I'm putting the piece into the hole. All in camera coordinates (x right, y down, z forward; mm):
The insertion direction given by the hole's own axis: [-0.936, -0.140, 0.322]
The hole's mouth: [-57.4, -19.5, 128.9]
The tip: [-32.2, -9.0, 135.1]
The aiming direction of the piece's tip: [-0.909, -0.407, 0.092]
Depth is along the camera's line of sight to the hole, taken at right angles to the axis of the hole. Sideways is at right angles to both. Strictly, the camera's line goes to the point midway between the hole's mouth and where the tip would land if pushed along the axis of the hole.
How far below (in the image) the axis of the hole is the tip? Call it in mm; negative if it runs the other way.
7.7

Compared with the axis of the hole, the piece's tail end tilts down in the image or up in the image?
Down

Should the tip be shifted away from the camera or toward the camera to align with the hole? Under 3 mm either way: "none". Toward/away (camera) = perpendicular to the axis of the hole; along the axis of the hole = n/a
Toward

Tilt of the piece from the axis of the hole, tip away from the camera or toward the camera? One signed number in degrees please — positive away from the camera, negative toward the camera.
-12
